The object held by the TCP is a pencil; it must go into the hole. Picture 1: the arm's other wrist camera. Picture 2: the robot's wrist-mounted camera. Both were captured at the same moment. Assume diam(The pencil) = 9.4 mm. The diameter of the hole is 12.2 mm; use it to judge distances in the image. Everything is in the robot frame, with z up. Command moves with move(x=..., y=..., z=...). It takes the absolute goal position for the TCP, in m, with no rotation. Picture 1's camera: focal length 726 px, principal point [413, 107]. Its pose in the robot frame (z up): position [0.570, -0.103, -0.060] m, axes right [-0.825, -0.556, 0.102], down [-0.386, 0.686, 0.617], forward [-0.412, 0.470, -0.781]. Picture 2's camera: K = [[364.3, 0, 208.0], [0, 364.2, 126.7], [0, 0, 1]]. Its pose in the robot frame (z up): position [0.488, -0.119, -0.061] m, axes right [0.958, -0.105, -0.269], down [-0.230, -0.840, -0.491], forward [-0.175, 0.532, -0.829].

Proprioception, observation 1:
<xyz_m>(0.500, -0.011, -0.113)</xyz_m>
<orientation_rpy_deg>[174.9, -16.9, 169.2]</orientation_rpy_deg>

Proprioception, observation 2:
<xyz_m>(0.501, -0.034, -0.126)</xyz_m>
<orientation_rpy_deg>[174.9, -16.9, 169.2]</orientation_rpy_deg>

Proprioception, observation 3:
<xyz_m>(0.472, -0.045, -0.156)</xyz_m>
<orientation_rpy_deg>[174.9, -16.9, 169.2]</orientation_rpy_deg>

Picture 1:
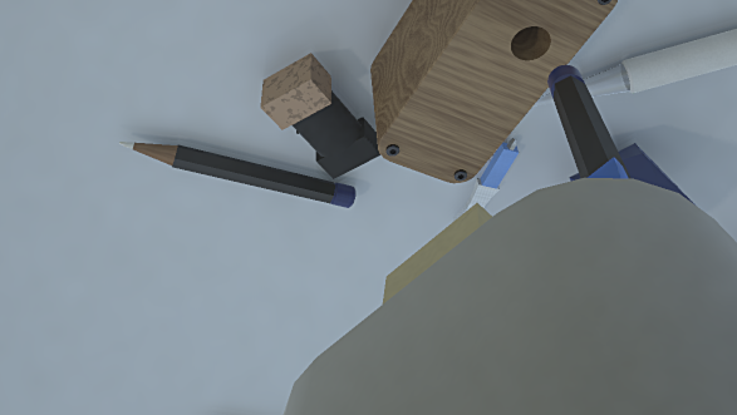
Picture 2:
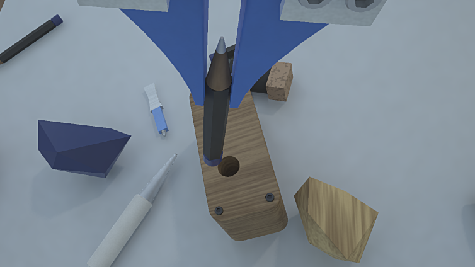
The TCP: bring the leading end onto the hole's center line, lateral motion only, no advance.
move(x=0.476, y=-0.042, z=-0.156)

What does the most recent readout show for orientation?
[174.9, -16.9, 169.2]
